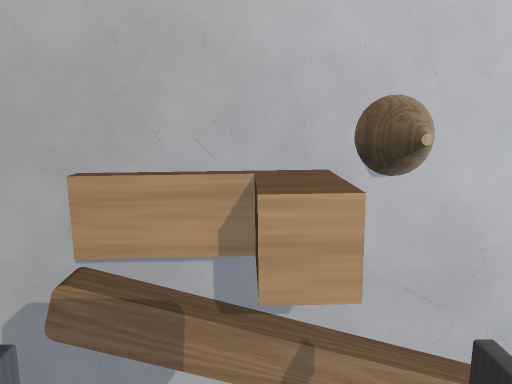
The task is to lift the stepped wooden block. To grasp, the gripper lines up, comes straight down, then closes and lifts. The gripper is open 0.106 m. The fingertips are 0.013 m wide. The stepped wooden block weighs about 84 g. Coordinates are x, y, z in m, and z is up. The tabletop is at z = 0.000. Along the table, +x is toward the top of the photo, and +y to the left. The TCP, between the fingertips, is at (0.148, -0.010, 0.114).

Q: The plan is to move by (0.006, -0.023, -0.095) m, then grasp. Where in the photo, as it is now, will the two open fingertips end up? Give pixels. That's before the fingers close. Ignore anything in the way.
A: (182, 236) and (409, 235)

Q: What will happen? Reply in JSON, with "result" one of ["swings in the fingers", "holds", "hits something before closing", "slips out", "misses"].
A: {"result": "holds"}

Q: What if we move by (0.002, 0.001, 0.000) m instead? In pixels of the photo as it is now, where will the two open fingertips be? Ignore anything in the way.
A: (13, 367) and (464, 362)

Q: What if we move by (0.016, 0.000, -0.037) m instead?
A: (80, 258) and (411, 256)
